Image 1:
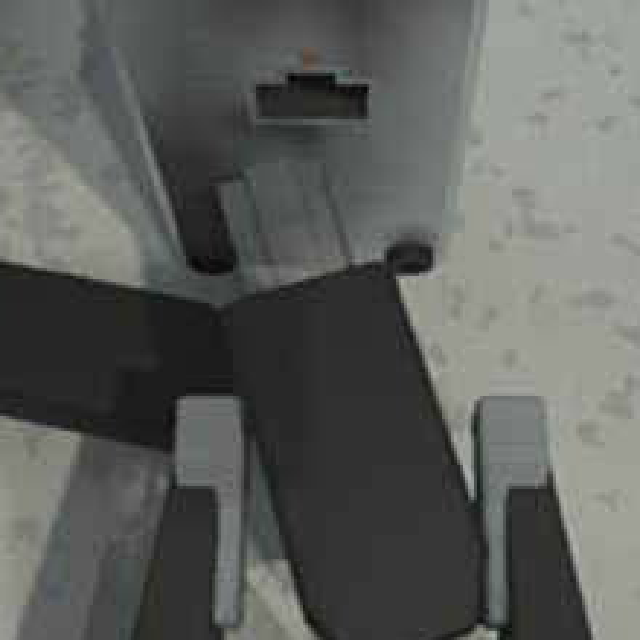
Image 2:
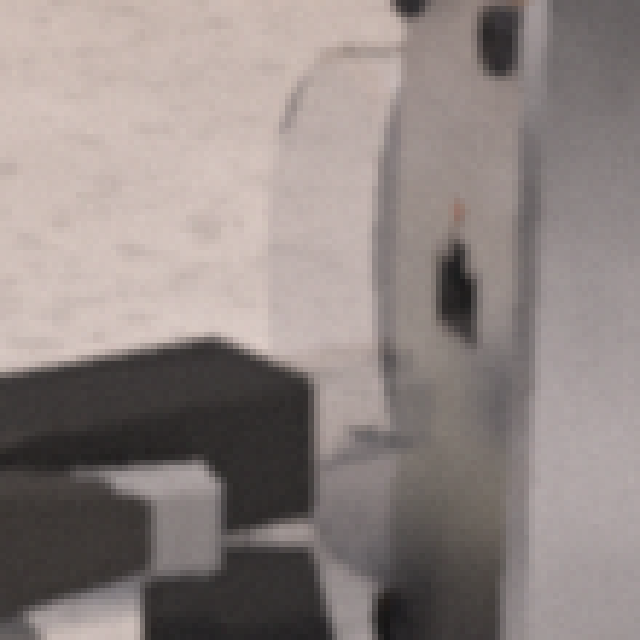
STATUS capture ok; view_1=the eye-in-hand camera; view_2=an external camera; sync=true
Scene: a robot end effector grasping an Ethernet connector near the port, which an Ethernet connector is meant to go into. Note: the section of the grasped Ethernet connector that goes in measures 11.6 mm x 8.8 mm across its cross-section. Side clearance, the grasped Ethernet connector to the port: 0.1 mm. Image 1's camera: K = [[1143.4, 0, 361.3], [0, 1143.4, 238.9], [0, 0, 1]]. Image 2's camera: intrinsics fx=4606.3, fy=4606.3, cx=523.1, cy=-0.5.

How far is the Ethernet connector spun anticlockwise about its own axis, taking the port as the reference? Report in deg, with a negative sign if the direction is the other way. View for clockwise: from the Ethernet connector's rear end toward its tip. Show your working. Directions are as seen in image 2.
Across its tip, its midline runs from (398, 444) to (398, 354)
Matched to the port, that would run from (397, 444) to (399, 355)
So it's rolled about 0°
So: 0

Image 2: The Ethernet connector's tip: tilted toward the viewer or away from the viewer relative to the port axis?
away

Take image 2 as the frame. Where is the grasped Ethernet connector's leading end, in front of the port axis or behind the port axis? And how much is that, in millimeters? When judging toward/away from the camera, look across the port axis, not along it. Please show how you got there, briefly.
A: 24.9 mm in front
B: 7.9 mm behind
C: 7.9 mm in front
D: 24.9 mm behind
Image 2: tip at (398, 399), port at (457, 299)
Image 1: tip at (271, 185), port at (312, 102)
Let g be the gap along the axis, d the offset away from image 2's camera, and s the offset downward in image 2
s ≈ 9.0 mm
In image 2 it looks 6.2 mm out along the axis: 0.95 g + 0.31 d = 6.2
In image 1 it looks -4.5 mm across the axis (right is positive): -0.94 d + 0.33 s = -4.5
Solving: g = 3.9 mm, d = 7.9 mm
So: B

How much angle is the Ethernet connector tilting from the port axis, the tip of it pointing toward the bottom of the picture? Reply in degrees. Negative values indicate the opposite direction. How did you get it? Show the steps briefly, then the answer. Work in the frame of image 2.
Tip at (398, 399)
30 mm back along its center line: (128, 451)
If it were straight, that would be at (90, 420)
The difference has a component of 32.1 px toward the bottom of the picture
At about 10.91 px/mm, that's 32.1 / 10.91 = 2.9 mm
Its rear end leans asin(2.9 / 30) = 6° that way, so its tip points toward the top of the picture
So: -6
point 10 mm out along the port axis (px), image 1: (310, 185)
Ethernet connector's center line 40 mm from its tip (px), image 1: (376, 529)
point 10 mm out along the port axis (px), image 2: (355, 305)
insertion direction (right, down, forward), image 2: [0.94, -0.04, 0.33]
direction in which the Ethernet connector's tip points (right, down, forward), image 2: [0.81, -0.11, 0.58]
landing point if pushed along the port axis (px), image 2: (437, 396)
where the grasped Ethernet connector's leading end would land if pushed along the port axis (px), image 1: (272, 155)
